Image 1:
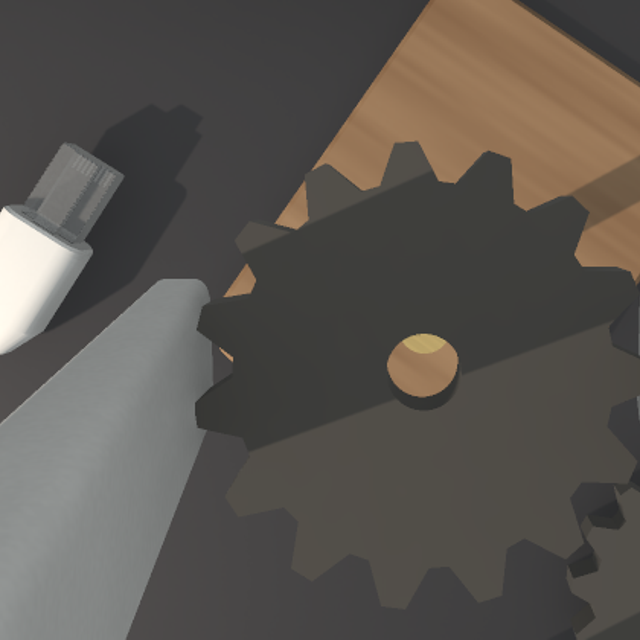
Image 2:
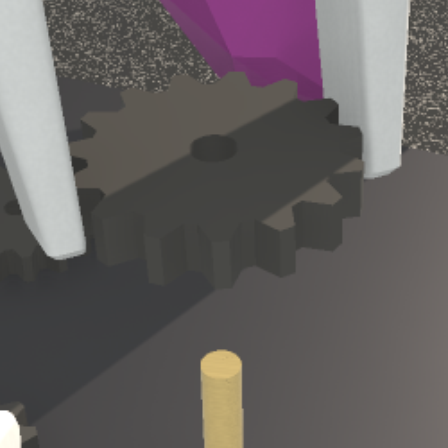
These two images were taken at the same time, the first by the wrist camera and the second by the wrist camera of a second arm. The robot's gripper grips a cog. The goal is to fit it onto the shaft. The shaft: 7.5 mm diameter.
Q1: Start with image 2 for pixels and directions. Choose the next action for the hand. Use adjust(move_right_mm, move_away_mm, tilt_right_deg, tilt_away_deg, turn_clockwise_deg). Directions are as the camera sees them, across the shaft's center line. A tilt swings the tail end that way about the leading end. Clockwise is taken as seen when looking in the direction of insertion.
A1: adjust(-0.2, -0.1, 1, 0, 0)
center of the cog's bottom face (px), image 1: (422, 360)
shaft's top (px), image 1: (424, 326)
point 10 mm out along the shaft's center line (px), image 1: (424, 334)
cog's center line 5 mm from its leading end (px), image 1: (423, 367)
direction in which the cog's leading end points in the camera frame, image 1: [-0.02, 0.08, 1.00]
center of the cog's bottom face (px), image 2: (216, 193)
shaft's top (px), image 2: (221, 364)
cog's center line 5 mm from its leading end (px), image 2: (214, 168)
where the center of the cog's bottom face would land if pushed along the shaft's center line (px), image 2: (221, 364)
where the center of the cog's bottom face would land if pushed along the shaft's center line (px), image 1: (423, 326)
